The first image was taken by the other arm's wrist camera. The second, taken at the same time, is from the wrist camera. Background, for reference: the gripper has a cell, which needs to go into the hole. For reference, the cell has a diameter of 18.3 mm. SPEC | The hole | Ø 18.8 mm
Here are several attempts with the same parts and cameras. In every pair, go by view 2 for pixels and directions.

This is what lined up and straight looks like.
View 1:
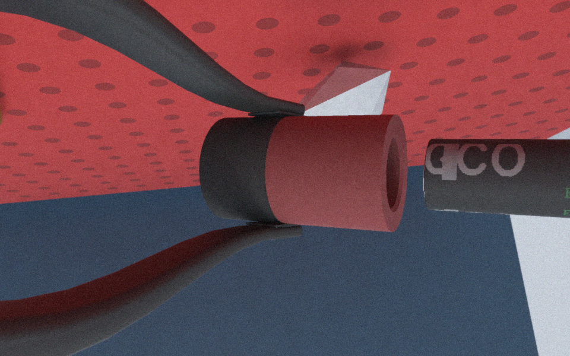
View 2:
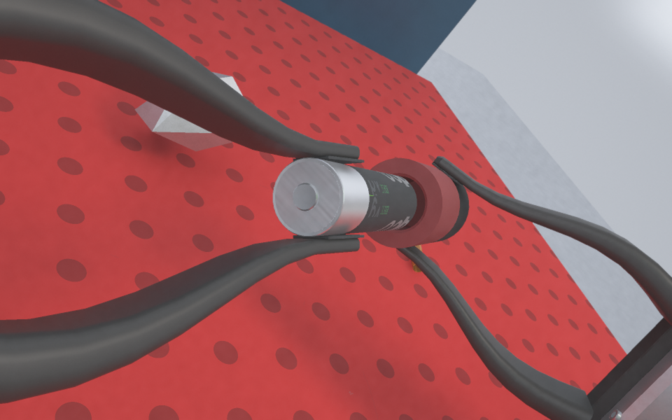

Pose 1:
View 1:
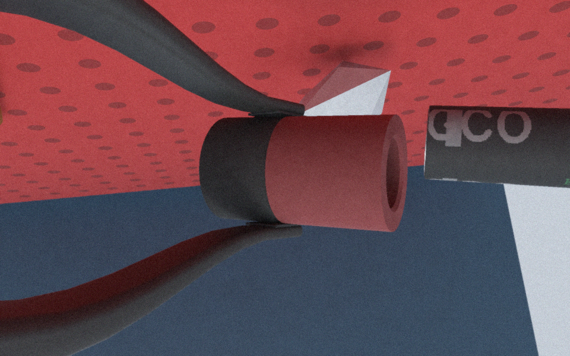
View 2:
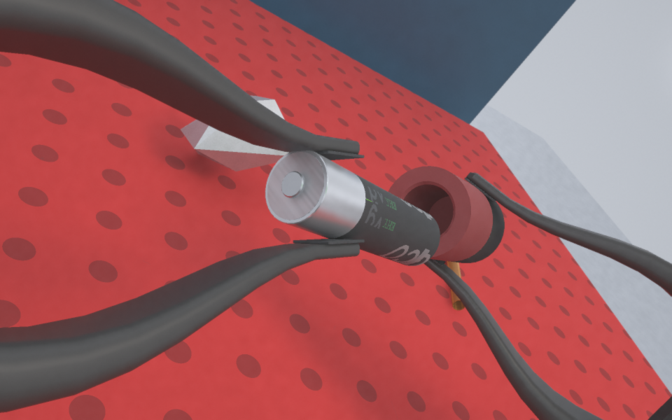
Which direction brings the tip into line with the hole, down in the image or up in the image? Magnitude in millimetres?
up, 9.5 mm
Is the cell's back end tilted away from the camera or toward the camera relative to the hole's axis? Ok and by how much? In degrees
away, 7°
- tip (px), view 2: (414,238)
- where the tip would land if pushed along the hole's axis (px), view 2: (422,240)
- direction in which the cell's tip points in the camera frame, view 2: [0.54, 0.23, 0.81]

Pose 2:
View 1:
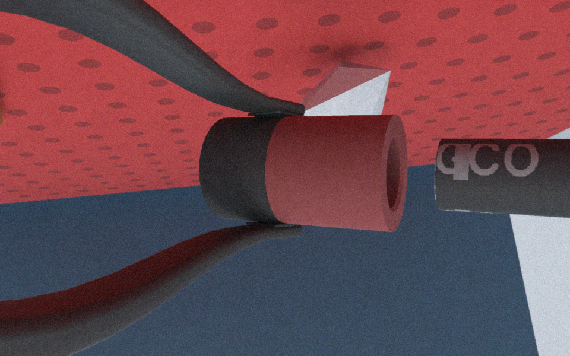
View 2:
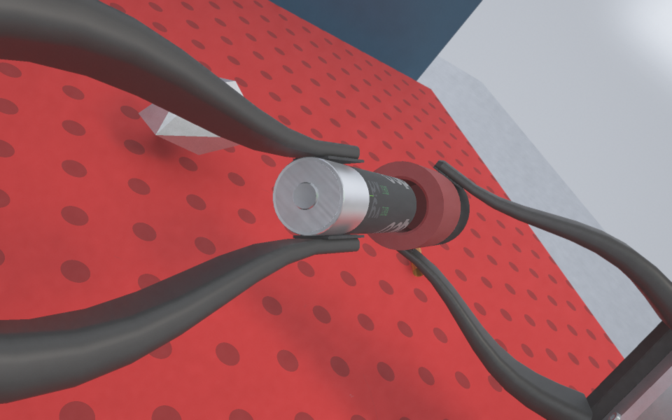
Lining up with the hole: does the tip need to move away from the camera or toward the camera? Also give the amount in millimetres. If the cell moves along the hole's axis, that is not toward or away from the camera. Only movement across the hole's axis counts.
0.0 mm
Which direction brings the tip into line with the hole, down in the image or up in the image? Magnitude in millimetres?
up, 0.1 mm
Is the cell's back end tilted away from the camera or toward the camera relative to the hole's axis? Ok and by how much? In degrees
0°
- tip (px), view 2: (389,205)
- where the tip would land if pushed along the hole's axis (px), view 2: (399,205)
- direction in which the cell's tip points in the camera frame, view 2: [0.38, 0.02, 0.93]

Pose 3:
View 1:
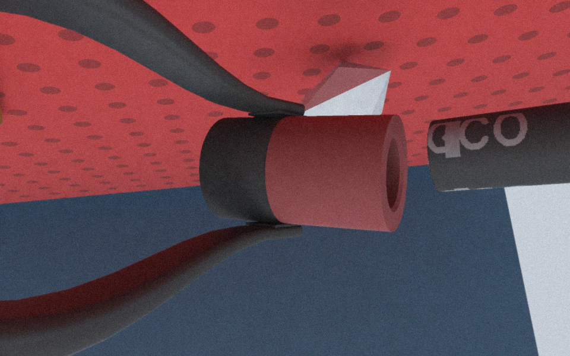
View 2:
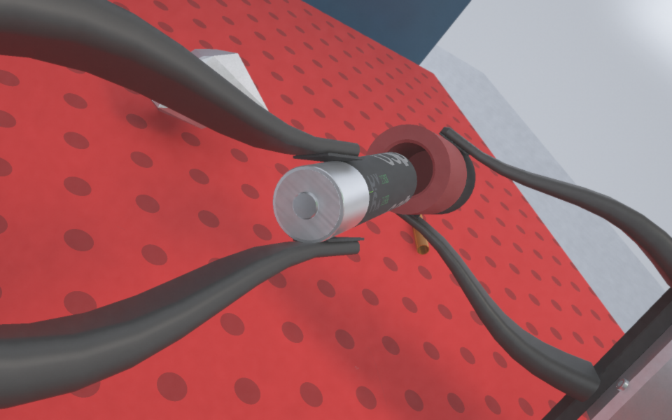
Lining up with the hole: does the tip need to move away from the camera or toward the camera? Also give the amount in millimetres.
toward, 1.3 mm
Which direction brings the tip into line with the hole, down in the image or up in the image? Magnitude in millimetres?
up, 4.6 mm
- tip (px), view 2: (390,179)
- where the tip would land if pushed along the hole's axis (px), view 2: (399,181)
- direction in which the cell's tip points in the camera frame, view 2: [0.38, -0.14, 0.92]

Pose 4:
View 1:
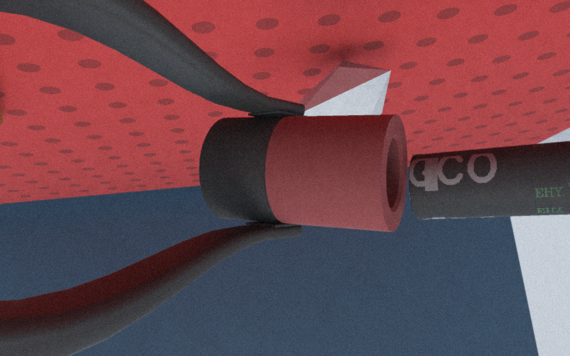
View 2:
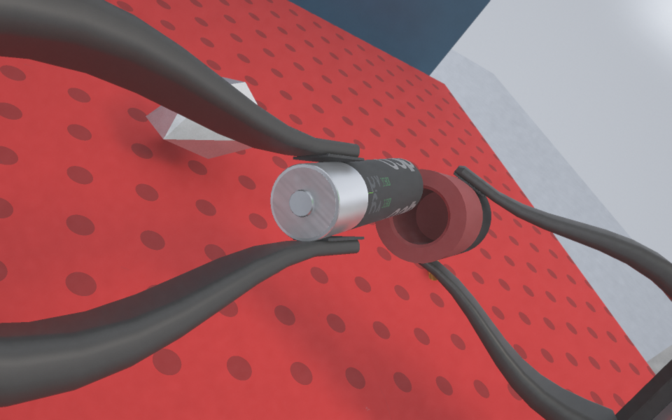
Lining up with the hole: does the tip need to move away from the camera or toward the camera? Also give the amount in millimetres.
toward, 7.4 mm
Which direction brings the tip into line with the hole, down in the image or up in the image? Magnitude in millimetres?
down, 9.4 mm
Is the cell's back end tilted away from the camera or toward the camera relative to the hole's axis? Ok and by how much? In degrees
away, 1°
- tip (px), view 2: (396,185)
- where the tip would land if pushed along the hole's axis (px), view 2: (399,186)
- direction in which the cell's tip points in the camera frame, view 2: [0.42, -0.10, 0.90]
